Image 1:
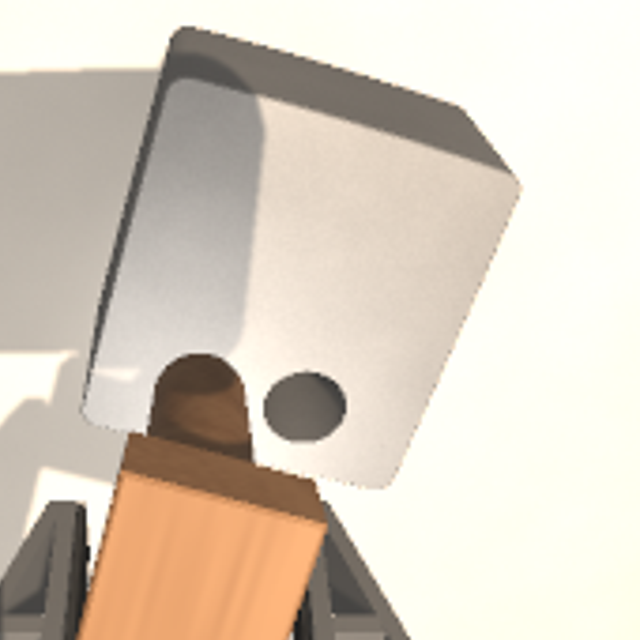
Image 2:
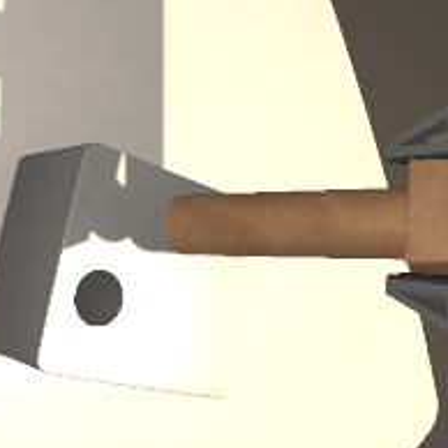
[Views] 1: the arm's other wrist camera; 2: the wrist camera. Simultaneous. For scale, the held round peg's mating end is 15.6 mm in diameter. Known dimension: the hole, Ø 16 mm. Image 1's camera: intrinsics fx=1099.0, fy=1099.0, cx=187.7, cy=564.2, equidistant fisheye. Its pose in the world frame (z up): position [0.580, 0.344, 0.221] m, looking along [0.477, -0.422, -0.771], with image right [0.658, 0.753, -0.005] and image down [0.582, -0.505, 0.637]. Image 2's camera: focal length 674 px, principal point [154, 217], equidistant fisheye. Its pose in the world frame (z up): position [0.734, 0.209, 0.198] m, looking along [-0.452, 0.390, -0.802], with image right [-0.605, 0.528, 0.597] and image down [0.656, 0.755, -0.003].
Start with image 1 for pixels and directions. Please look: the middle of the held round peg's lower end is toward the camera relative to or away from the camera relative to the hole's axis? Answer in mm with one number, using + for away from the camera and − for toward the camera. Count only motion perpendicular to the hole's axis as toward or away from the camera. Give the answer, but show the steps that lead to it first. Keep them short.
Image 1: tip at [199, 398], hole at [304, 408]
Image 2: tip at [182, 224], hole at [99, 298]
Let g be the gap along the axis, d the offset away from image 1's camera, and s the offset to the right in image 1
s ≈ -18.6 mm
In image 1 it looks -4.4 mm out along the axis: 0.53 g + 0.85 d + 0.07 s = -4.4
In image 2 it looks 17.9 mm out along the axis: 0.54 g - 0.8 d + 0.27 s = 17.9
Solving: g = 19.3 mm, d = -15.7 mm
Final answer: -15.7

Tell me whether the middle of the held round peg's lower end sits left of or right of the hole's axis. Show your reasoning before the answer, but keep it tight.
Tip at [199, 398], hole at [304, 408]
Gap along the axis ≈ 19.3 mm
Pushed straight in, it lands at [199, 344]
Its miss has a component of 99.8 px left
Scale that way ≈ 5.38 px/mm
Offset = 99.8 / 5.38 = 18.6 mm
Final answer: left

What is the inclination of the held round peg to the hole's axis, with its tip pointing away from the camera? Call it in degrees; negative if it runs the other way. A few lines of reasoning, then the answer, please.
If it were straight, the held round peg would be seen about 31° from end-on
It's seen about 15° from end-on
Its rear end leans 31 - 15 = 16° toward the camera, so its tip points away from the camera
Final answer: 16
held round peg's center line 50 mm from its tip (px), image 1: [198, 501]
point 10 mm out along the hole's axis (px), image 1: [309, 436]
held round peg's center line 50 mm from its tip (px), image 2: [366, 223]
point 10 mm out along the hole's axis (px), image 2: [119, 302]
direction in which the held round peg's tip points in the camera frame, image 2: [-0.79, 0.01, 0.61]
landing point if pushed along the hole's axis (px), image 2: [139, 224]
